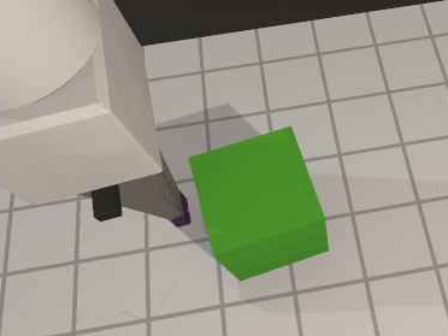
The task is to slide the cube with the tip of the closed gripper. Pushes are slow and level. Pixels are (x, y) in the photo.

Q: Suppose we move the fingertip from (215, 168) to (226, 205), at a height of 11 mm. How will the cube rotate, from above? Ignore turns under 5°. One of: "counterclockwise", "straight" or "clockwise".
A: counterclockwise
